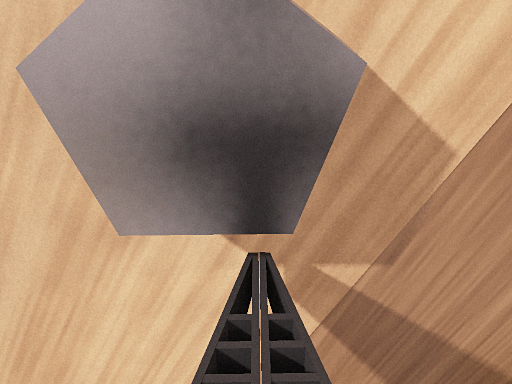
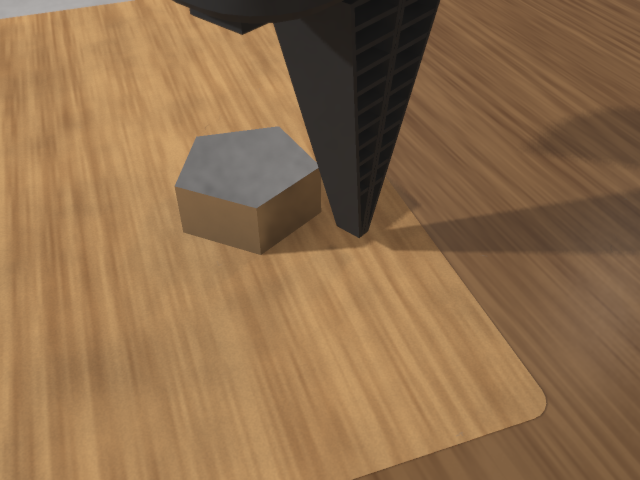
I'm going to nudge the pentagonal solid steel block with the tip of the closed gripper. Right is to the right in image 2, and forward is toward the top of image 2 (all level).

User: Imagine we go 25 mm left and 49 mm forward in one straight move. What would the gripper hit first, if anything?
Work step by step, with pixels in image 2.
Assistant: Path of the gripper's tip: [352, 228] to [292, 159]
Height above the table: 8 mm to 8 mm
After 16 mm, a finger hits the pentagonal solid steel block at [320, 166].
Answer: The pentagonal solid steel block
